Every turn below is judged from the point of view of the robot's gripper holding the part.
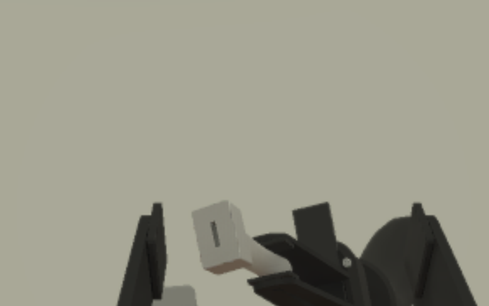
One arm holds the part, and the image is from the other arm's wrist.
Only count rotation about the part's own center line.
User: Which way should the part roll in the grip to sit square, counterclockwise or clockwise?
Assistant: Counterclockwise
